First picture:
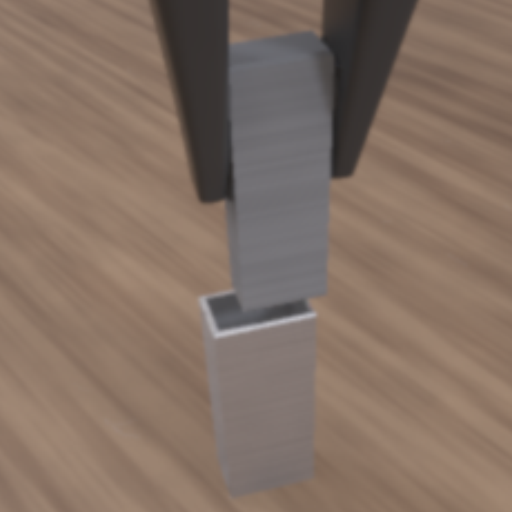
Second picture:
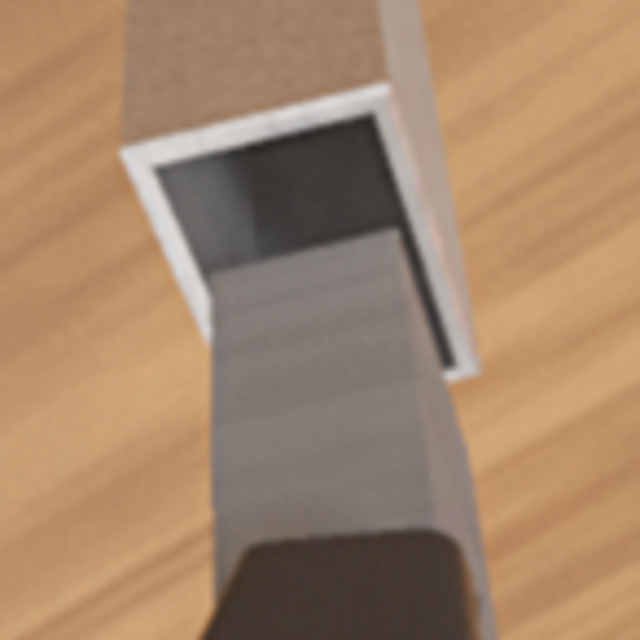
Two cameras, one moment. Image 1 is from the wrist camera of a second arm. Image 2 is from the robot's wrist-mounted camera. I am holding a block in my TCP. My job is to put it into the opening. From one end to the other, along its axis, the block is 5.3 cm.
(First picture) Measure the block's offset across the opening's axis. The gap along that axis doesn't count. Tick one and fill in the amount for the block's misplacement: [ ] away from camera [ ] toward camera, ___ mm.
Away from camera, 1.7 mm

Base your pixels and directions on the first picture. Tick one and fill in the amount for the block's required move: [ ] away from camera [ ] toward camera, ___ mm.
Toward camera, 1.7 mm

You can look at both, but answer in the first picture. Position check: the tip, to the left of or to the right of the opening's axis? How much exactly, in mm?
right, 5.2 mm

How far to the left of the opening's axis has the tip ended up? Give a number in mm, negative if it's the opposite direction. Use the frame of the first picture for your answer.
-5.2
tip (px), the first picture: (278, 292)
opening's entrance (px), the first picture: (256, 305)
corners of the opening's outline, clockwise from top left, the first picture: (204, 298), (292, 280), (309, 311), (218, 331)
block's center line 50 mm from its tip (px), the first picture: (272, 63)
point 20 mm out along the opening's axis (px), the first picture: (252, 227)
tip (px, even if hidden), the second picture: (345, 358)
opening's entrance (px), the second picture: (314, 273)
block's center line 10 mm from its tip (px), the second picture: (357, 483)
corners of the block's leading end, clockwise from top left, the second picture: (225, 272), (385, 232), (453, 436), (309, 473)
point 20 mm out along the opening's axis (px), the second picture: (335, 534)
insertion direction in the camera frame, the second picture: [-0.21, -0.62, 0.76]
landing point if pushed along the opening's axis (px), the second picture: (343, 335)
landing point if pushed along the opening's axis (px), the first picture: (278, 299)
